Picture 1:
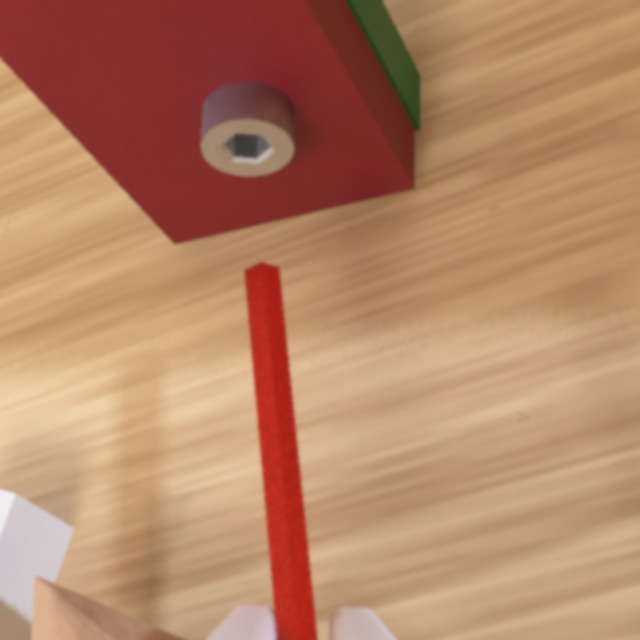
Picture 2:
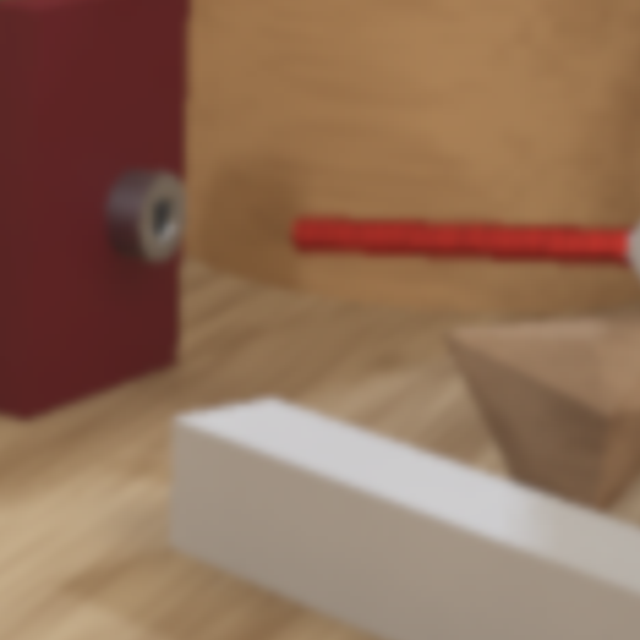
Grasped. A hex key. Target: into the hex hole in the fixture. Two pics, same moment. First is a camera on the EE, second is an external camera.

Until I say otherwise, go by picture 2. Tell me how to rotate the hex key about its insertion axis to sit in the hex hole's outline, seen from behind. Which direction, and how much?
Counterclockwise, 23 degrees

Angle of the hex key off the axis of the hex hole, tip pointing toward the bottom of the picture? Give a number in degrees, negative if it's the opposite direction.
7

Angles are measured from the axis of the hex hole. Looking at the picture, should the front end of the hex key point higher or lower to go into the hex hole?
higher

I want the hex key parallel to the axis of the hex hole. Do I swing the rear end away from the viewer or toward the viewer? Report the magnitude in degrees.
toward, 8°

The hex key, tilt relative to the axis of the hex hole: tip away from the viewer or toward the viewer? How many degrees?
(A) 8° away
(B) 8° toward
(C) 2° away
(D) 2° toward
B

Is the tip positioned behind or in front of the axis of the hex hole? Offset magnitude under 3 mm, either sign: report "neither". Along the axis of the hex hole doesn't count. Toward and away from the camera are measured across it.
neither

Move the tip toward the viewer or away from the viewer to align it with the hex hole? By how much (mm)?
toward, 2.1 mm
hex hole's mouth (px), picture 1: (247, 148)
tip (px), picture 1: (261, 272)
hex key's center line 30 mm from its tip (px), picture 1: (287, 542)
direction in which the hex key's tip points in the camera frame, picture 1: [-0.06, -0.91, 0.41]
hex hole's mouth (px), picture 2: (163, 217)
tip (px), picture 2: (296, 234)
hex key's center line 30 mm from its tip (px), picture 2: (582, 245)
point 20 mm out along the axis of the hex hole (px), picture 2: (330, 246)
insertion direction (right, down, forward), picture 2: [-0.76, -0.10, 0.64]
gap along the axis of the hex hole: 14.9 mm
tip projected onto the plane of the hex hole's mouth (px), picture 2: (174, 213)
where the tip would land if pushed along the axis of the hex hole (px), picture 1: (266, 143)

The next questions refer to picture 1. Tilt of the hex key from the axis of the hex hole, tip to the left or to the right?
left

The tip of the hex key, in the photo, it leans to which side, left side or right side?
left
